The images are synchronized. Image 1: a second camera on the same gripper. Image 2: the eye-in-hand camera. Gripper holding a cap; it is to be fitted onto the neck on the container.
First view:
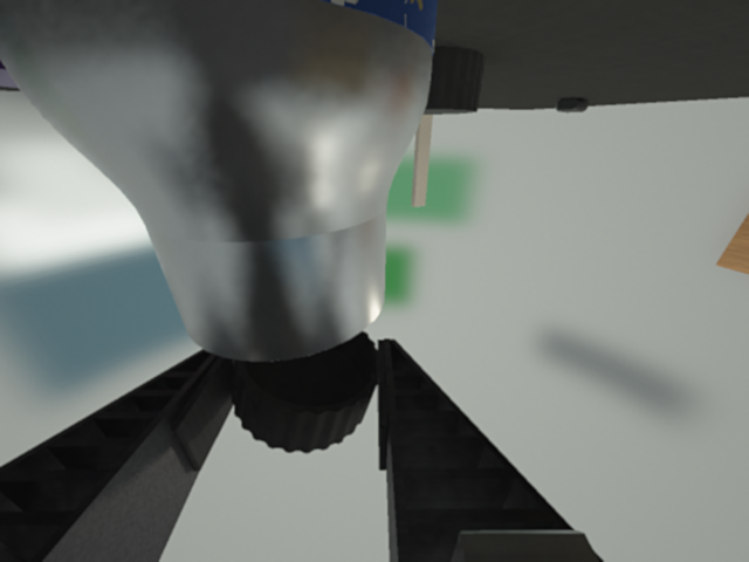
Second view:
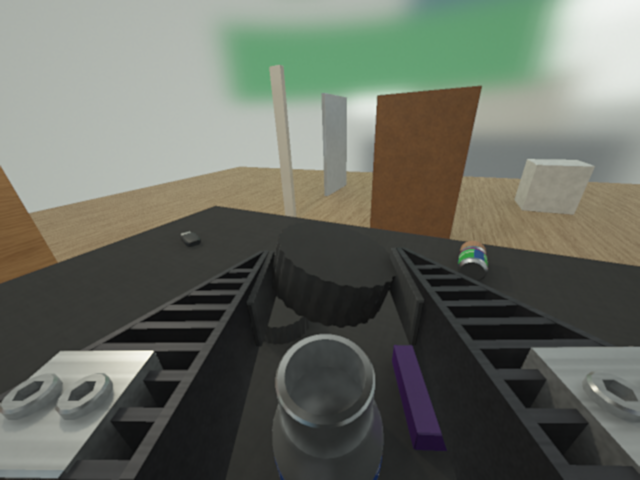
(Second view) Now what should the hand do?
Swing the cap's back end 16 degrees to the left, pivoting on its leading end. Shift the cap 2.2 mm to the left and 16.1 mm toward the viewer. Then push it straight on.
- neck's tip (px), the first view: [292, 297]
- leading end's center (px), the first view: [313, 350]
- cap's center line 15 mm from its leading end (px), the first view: [305, 384]
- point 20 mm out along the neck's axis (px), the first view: [304, 368]
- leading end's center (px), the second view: [327, 283]
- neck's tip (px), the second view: [324, 371]
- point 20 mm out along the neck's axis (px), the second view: [323, 332]
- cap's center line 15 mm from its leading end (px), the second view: [337, 250]
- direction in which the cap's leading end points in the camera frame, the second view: [-0.23, 0.87, 0.44]
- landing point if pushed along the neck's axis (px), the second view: [328, 337]
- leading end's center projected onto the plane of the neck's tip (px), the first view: [302, 263]
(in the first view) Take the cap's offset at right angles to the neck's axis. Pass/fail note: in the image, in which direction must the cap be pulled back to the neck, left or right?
Left
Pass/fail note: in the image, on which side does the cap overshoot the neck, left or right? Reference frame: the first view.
Right
